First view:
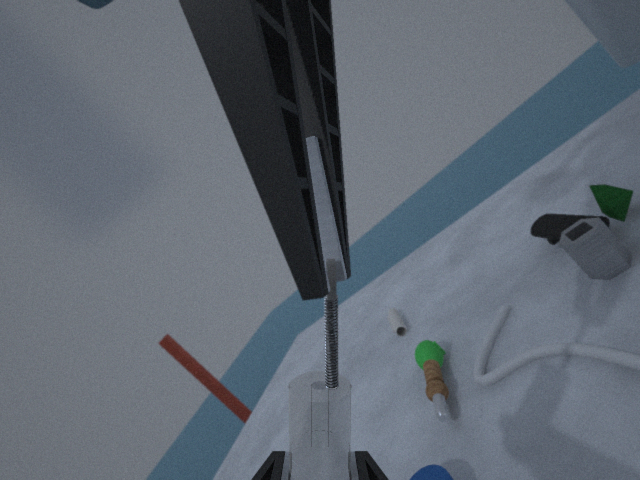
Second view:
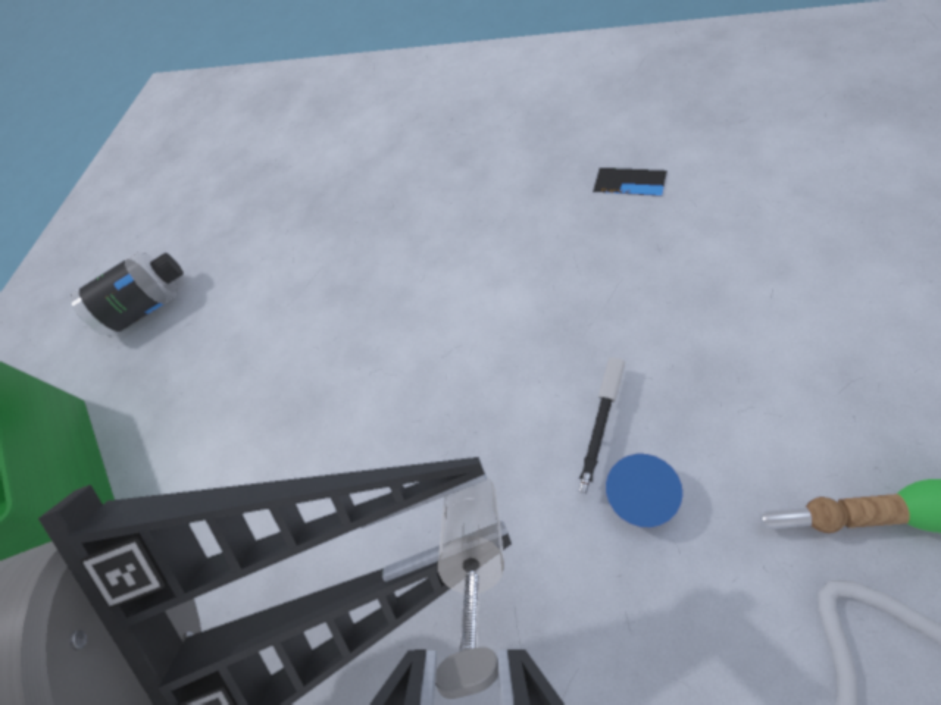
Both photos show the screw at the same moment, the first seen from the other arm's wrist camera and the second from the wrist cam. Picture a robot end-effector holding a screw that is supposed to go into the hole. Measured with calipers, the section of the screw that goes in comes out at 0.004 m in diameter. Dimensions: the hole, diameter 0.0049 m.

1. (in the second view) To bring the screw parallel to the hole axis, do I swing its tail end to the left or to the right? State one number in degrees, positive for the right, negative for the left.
3
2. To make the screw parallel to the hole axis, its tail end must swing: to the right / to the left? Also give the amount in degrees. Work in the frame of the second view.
3° right
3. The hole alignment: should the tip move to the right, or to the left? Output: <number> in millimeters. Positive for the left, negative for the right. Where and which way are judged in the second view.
0.2
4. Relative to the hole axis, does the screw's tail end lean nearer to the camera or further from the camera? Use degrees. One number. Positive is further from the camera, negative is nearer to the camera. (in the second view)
0
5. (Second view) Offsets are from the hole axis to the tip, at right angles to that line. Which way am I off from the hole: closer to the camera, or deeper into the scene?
Deeper into the scene.
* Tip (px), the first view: [331, 386]
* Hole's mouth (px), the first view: [320, 385]
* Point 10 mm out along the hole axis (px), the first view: [320, 351]
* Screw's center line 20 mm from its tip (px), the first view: [331, 319]
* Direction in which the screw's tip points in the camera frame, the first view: [0.02, 0.99, 0.16]
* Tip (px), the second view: [472, 577]
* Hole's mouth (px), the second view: [471, 565]
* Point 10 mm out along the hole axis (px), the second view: [471, 590]
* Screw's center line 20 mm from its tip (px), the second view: [469, 632]
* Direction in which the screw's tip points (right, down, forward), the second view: [0.04, -0.24, 0.97]
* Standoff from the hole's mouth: 0.2 mm
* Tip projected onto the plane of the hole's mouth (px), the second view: [472, 577]
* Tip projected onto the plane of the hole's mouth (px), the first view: [331, 386]
